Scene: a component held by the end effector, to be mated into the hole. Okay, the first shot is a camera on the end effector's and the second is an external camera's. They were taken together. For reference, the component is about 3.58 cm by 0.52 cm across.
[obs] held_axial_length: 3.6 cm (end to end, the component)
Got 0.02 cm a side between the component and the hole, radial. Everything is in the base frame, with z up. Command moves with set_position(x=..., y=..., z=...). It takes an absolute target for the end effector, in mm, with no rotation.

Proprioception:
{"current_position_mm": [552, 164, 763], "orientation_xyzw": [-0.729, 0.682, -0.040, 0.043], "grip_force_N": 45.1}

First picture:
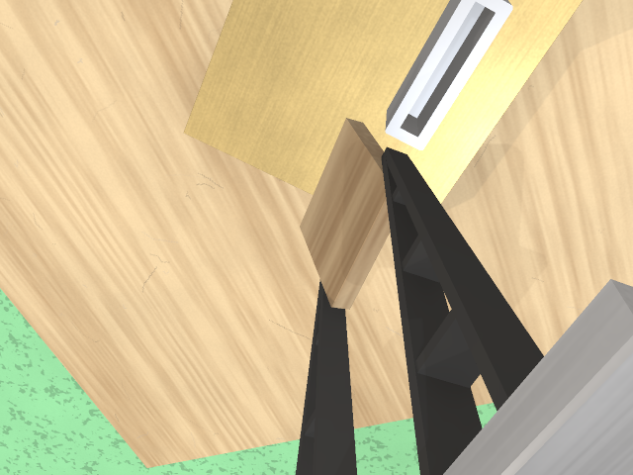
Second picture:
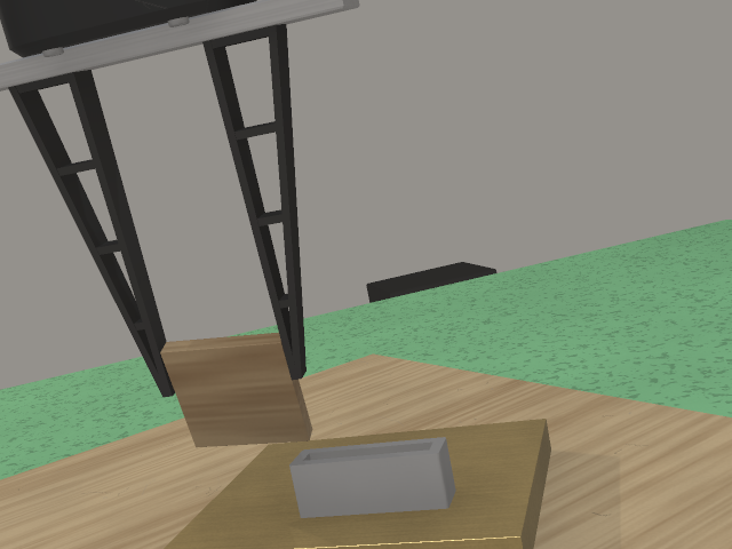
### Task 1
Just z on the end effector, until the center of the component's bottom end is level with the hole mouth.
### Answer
set_position(x=552, y=164, z=761)
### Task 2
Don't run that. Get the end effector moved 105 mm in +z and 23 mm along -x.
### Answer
set_position(x=529, y=164, z=868)
